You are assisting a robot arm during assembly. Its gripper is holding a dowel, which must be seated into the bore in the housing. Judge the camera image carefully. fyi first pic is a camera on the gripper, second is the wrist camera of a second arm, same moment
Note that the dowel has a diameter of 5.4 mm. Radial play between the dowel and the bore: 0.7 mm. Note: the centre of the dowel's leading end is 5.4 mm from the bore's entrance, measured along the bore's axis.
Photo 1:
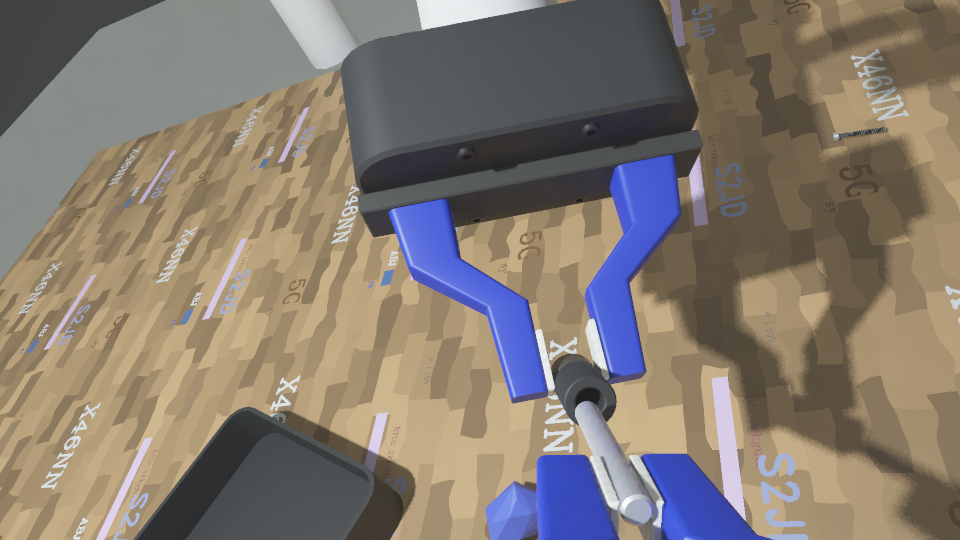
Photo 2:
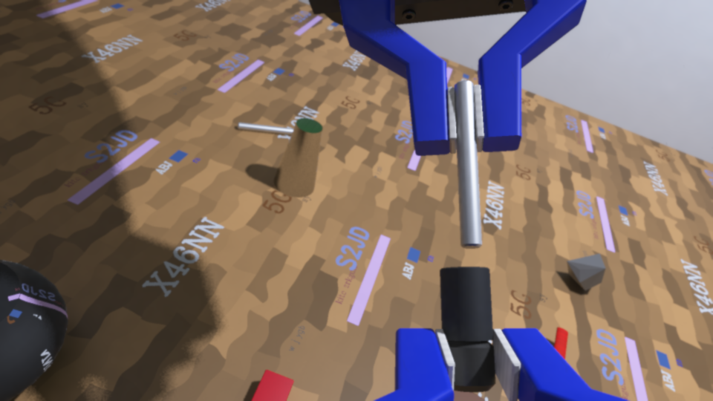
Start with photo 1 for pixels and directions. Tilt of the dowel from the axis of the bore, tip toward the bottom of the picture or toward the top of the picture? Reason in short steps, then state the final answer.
Tip at (586, 411)
30 mm back along its center line: (615, 467)
If it were straight, that would be at (615, 457)
The difference has a component of 9.9 px toward the bottom of the picture
At about 5.33 px/mm, that's 9.9 / 5.33 = 1.9 mm
Its rear end leans asin(1.9 / 30) = 4° that way, so its tip points toward the top of the picture
=> Up
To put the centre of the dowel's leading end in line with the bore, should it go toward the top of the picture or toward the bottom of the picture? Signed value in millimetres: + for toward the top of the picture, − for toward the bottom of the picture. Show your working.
Tip at (586, 411), bore at (590, 402)
Gap along the axis ≈ 5.4 mm
Pushed straight in, it lands at (582, 405)
Its miss has a component of 2.9 px toward the bottom of the picture
Scale that way ≈ 4.18 px/mm
Offset = 2.9 / 4.18 = 0.7 mm
=> 0.7
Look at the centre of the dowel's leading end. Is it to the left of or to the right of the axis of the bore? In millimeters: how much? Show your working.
Tip at (586, 411), bore at (590, 402)
Gap along the axis ≈ 5.4 mm
Pushed straight in, it lands at (582, 405)
Its miss has a component of 8.4 px to the left
Scale that way ≈ 4.23 px/mm
Offset = 8.4 / 4.23 = 2.0 mm
=> 2.0 mm left
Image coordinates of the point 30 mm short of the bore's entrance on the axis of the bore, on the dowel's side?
(619, 444)
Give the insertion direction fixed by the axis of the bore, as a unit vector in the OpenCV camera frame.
[-0.02, -0.07, 1.00]
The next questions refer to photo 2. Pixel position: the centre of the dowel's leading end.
(471, 247)
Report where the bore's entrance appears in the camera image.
(464, 268)
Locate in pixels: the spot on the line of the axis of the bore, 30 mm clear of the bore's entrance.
(459, 155)
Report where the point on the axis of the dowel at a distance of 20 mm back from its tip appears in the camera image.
(467, 173)
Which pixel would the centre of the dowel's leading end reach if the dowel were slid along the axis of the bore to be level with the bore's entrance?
(472, 268)
